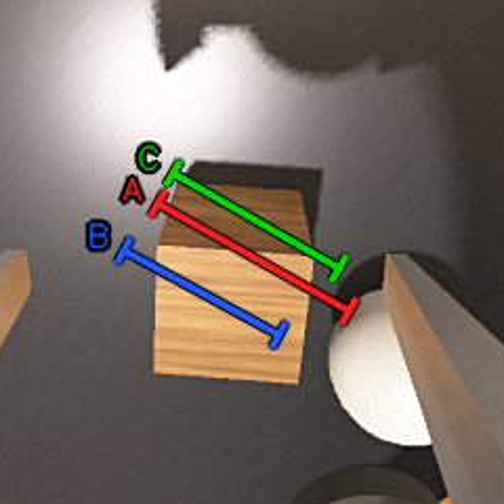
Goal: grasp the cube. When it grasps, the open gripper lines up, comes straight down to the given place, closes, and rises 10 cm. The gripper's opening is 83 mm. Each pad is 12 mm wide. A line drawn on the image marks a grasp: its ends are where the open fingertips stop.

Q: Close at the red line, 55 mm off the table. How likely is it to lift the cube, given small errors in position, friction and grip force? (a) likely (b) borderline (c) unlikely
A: c
